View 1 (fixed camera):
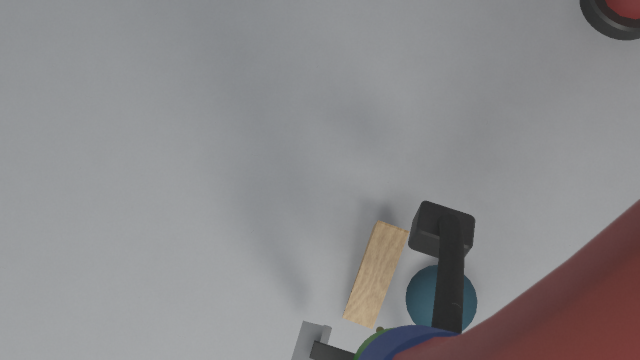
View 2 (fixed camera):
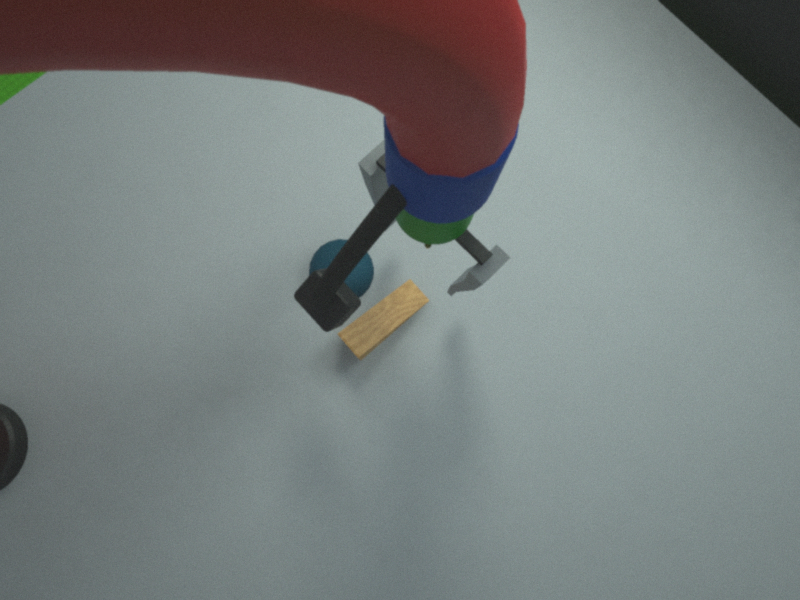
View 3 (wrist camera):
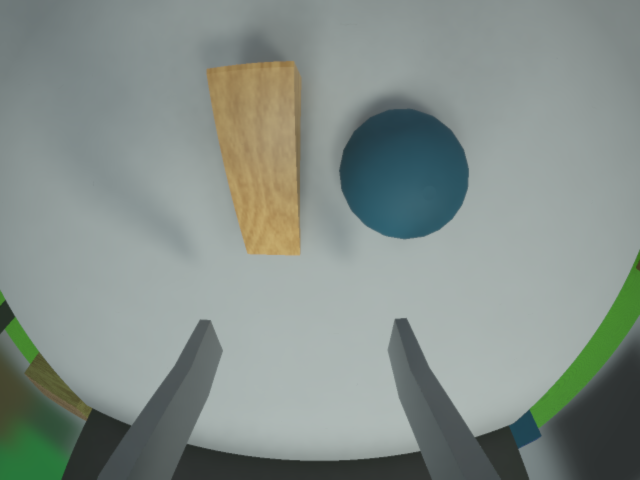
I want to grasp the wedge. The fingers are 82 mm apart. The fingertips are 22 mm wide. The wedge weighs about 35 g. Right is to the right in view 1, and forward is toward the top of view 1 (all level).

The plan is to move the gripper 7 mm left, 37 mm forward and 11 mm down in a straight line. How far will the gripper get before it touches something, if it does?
All the way
